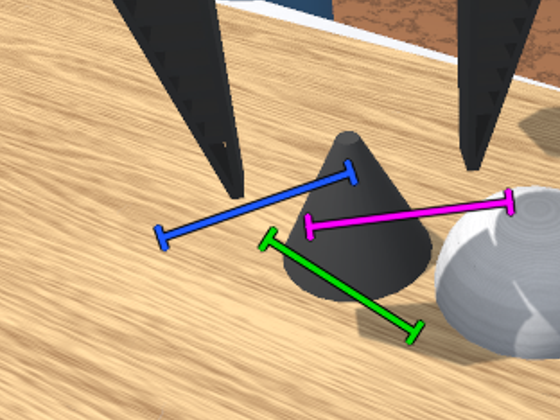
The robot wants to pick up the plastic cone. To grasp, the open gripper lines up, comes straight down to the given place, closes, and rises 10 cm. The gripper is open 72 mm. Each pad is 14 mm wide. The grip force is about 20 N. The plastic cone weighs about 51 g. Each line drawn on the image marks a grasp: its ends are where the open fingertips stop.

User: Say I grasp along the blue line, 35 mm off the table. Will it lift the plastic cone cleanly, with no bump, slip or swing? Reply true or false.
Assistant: false
